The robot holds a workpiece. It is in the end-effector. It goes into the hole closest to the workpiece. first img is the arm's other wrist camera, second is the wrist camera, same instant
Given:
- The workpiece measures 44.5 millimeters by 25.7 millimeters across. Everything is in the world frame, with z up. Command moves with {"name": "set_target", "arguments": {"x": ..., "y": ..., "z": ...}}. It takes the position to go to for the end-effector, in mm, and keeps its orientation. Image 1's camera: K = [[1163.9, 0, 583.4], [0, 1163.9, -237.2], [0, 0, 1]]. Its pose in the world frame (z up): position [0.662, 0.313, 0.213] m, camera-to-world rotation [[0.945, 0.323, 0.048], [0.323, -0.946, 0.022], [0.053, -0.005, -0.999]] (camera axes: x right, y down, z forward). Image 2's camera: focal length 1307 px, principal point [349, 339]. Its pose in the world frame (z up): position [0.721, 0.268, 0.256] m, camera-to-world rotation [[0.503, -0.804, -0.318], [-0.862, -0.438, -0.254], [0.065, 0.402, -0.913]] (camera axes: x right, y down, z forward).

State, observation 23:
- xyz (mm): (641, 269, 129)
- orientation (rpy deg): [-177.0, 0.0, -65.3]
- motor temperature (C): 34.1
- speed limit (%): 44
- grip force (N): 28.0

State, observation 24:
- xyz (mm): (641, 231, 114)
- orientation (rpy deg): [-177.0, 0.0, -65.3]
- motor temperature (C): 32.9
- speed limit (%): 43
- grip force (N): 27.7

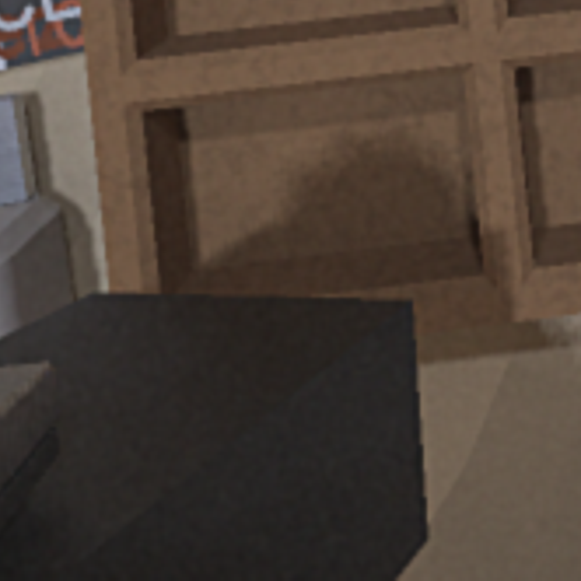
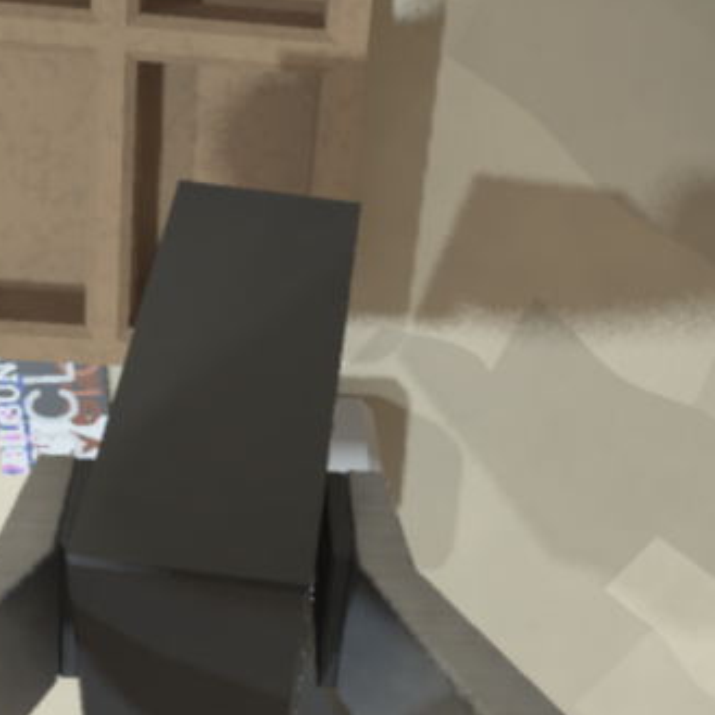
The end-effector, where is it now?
(641, 231, 114)

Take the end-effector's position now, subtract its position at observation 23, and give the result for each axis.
(0, -38, -15)

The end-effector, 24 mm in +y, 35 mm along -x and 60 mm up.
{"name": "set_target", "arguments": {"x": 606, "y": 255, "z": 174}}

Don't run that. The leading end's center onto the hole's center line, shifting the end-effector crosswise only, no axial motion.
{"name": "set_target", "arguments": {"x": 637, "y": 237, "z": 114}}

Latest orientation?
[-177.0, 0.0, -65.3]
